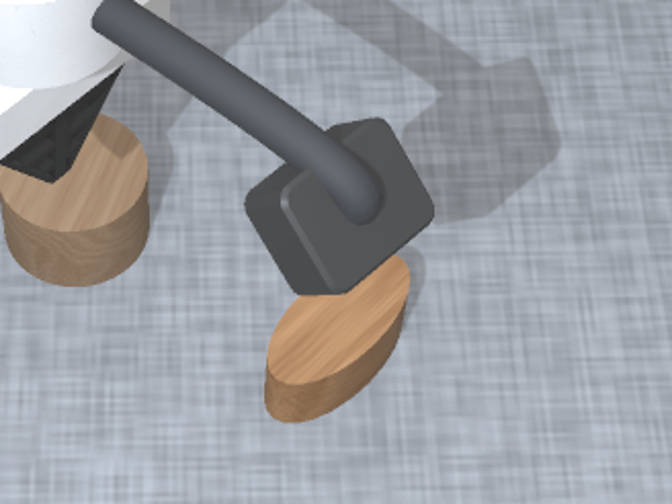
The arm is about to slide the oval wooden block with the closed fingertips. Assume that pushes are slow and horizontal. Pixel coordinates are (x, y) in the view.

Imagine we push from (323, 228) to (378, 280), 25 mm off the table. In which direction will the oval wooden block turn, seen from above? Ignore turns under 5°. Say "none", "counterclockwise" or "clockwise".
clockwise
